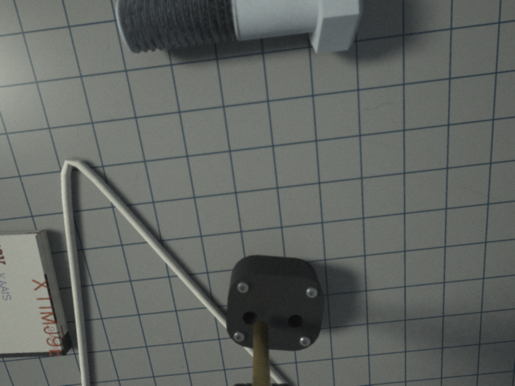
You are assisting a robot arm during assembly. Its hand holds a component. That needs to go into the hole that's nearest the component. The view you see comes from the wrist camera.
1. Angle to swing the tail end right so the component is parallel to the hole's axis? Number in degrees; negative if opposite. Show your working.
Tip at x=260, y=327
20 mm back along its center line: x=261, y=370
If it were straight, that would be at x=261, y=370
The difference has a component of 0.0 px left
At about 3.28 px/mm, that's 0.0 / 3.28 = 0.0 mm
Its tail end leans asin(0.0 / 20) = 0° that way
=> 0
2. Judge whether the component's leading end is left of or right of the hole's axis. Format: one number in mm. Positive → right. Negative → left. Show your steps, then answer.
Tip at x=260, y=327, hole at x=250, y=318
Gap along the axis ≈ 5.0 mm
Pushed straight in, it lands at x=260, y=318
Its miss has a component of 10.5 px right
Scale that way ≈ 2.63 px/mm
Offset = 10.5 / 2.63 = 4.0 mm
=> 4.0
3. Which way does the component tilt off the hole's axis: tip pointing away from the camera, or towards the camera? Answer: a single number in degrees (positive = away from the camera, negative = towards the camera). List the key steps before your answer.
If it were straight, the component would be seen about 37° from end-on
It's seen about 37° from end-on
Its tail end leans 37 - 37 = 0°
=> 0
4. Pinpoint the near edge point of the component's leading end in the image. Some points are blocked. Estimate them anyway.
x=260, y=321
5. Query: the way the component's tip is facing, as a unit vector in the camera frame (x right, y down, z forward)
[0.00, -0.25, 0.97]
